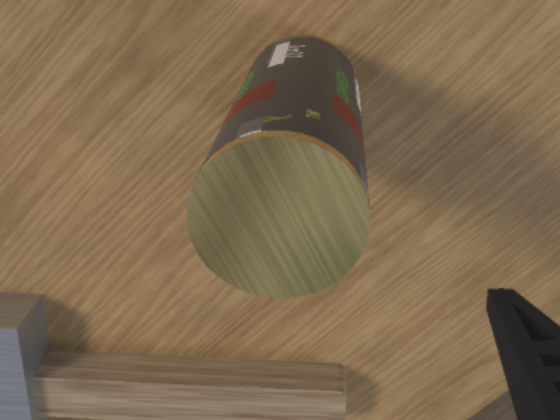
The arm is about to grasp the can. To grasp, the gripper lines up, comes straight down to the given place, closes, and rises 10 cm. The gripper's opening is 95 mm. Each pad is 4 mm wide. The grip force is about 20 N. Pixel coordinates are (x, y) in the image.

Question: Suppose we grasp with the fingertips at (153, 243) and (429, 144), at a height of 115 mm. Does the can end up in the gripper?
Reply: Yes
